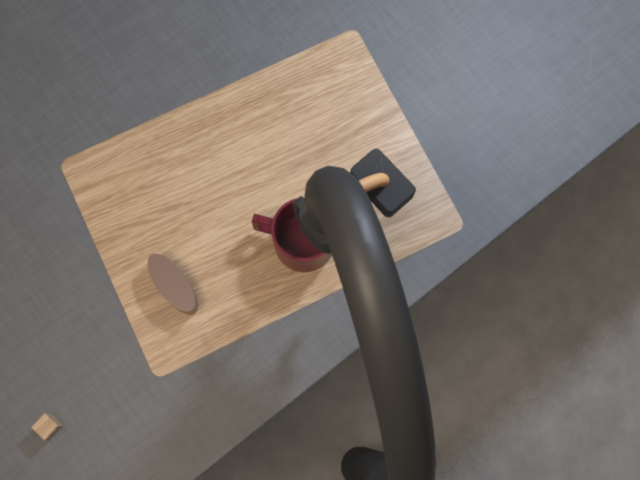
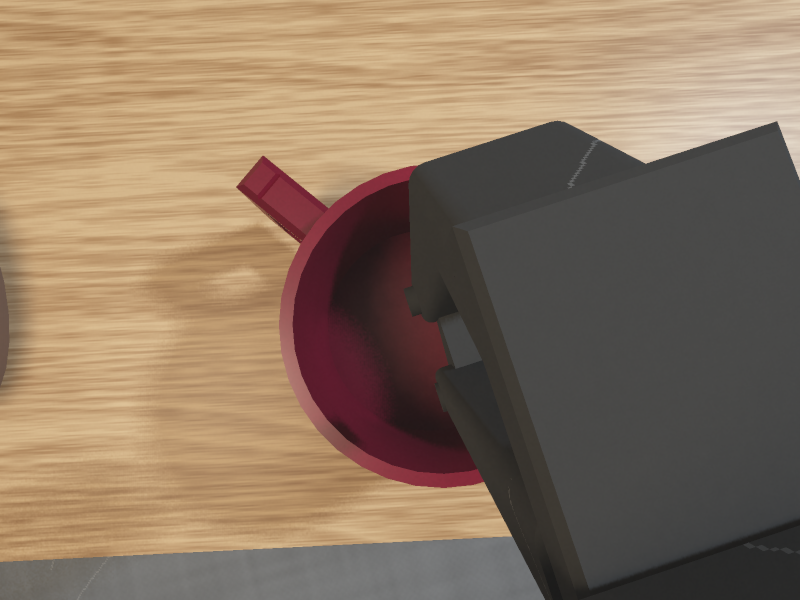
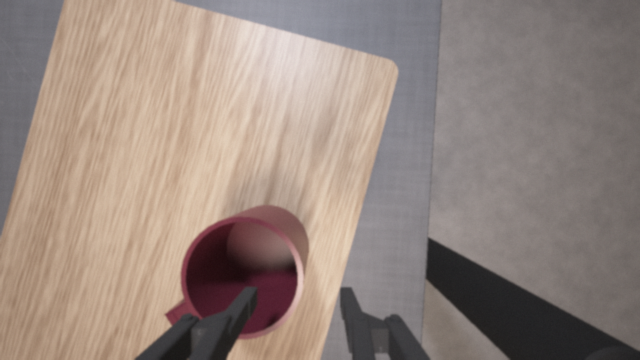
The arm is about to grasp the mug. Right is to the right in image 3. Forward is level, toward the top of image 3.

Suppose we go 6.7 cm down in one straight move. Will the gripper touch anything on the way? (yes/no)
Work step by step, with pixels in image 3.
Path of the gripper's tip: (298, 295) to (305, 258)
Height above the table: 10.3 cm to 3.6 cm
Nothing is in the way.
Answer: no
